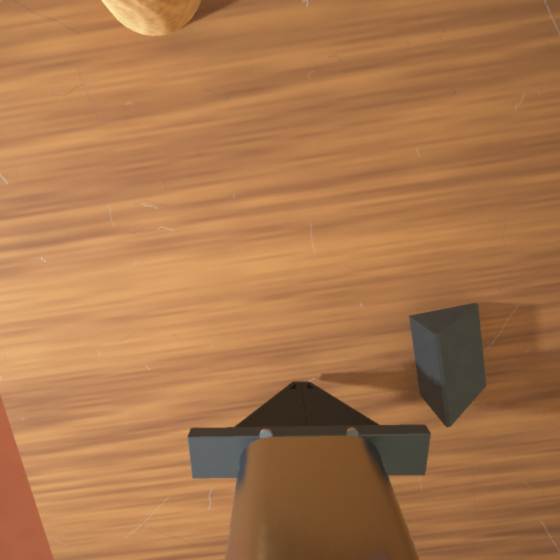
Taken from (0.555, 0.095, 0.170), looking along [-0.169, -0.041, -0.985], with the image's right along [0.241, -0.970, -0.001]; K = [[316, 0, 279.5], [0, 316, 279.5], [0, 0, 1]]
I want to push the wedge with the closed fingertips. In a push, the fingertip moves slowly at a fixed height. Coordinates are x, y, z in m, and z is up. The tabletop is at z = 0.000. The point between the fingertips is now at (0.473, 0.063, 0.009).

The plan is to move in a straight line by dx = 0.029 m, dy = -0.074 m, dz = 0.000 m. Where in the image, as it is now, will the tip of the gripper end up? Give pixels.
(445, 366)

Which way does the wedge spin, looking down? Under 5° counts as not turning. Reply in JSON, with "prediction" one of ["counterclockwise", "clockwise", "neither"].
{"prediction": "counterclockwise"}

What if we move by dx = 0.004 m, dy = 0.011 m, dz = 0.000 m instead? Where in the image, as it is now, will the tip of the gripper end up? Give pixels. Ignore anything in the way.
(283, 374)

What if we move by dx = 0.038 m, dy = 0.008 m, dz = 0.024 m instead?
(308, 331)

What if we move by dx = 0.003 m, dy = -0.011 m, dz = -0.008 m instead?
(320, 377)

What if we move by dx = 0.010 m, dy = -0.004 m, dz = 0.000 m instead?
(313, 369)

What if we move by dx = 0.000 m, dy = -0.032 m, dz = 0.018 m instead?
(364, 417)
